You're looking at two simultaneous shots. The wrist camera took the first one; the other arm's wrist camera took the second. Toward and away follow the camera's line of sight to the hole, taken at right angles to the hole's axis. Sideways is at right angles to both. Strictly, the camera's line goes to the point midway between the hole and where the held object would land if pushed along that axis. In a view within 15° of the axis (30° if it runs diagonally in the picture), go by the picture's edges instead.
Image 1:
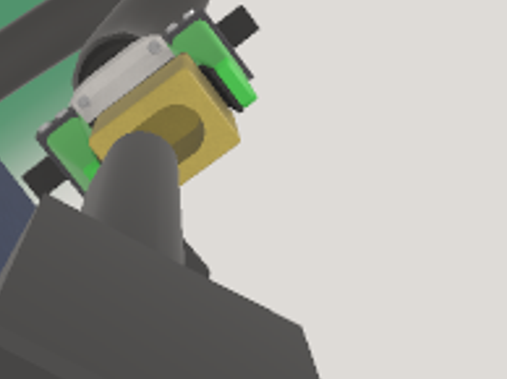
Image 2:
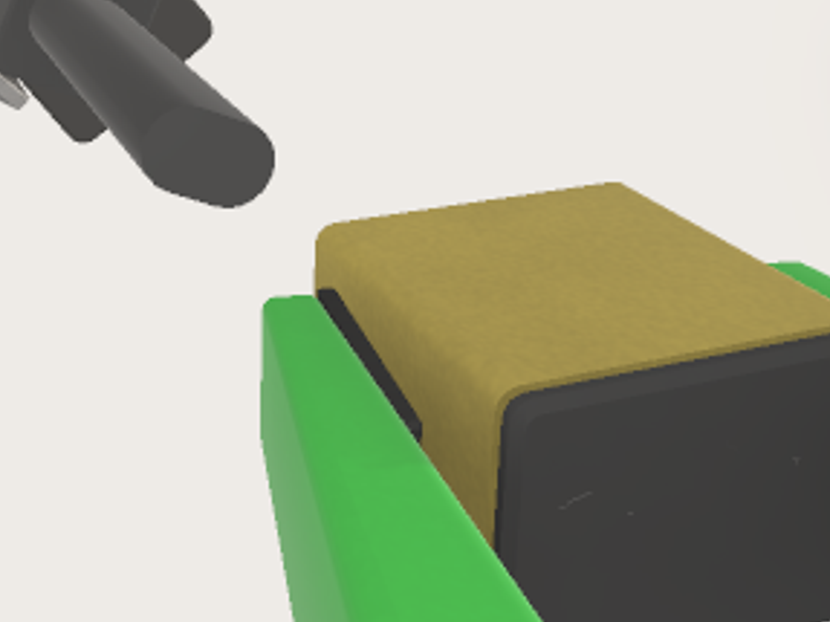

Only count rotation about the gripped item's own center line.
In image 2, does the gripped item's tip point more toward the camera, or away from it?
Toward
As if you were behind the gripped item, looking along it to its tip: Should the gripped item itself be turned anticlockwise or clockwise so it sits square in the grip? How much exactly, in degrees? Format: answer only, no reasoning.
21° anticlockwise
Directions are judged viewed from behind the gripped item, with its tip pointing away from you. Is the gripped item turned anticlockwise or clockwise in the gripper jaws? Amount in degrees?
21° clockwise
